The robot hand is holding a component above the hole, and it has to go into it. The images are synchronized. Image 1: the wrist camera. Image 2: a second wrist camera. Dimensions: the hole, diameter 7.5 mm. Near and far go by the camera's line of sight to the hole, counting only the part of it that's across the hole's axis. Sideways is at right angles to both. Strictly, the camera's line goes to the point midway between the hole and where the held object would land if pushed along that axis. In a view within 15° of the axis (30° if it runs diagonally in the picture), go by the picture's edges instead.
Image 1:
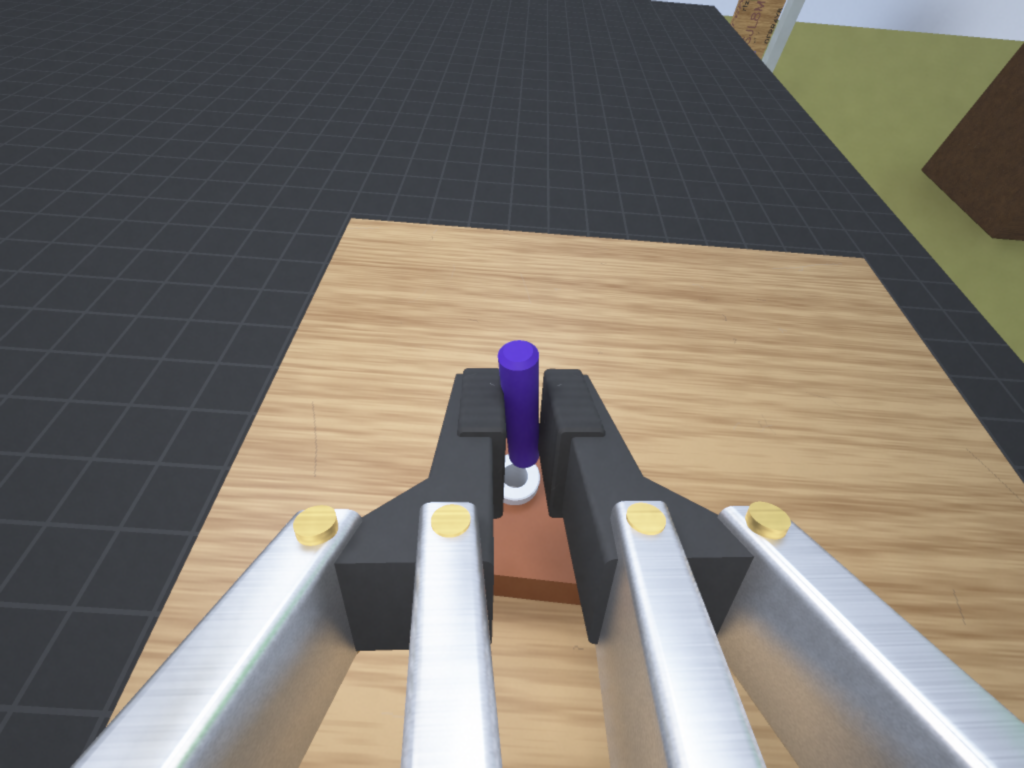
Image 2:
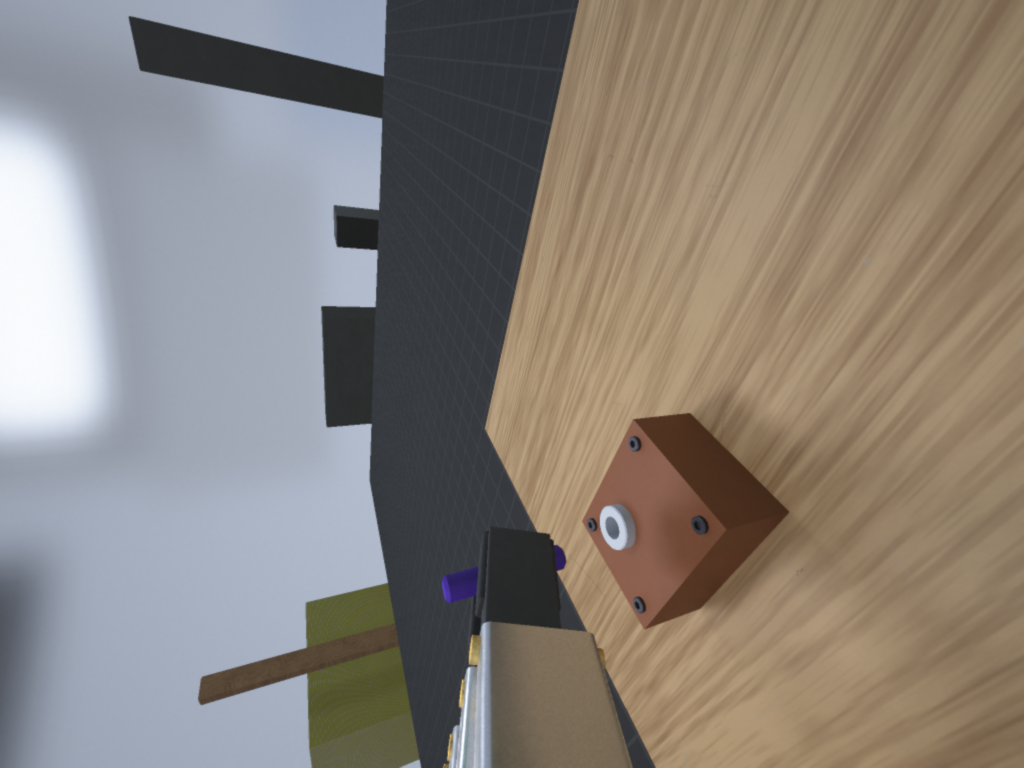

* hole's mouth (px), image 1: [515, 475]
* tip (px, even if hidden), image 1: [524, 456]
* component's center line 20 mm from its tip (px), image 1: [521, 406]
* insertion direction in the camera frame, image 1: [-0.06, 0.60, 0.80]
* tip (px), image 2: [562, 556]
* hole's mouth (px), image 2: [612, 527]
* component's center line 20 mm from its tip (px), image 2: [499, 574]
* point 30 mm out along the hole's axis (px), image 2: [532, 546]
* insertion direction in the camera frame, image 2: [0.91, -0.05, 0.42]
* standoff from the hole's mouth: 23 mm
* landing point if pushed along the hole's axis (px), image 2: [622, 540]
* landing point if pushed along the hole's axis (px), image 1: [517, 495]
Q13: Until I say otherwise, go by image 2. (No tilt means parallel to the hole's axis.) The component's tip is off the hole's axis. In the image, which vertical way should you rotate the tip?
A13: Down
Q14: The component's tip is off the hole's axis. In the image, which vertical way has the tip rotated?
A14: Up
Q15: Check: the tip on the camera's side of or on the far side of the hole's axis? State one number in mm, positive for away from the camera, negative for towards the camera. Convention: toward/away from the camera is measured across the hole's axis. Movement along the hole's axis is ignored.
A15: -4
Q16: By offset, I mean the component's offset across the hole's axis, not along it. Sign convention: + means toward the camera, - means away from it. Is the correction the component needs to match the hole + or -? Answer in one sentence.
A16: The correction is -.
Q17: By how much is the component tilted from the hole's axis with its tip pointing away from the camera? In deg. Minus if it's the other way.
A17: -6
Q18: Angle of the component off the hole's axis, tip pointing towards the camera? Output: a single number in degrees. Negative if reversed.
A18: 6
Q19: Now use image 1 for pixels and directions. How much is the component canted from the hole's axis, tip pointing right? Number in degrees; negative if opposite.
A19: 6
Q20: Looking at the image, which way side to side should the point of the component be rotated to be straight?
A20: Left
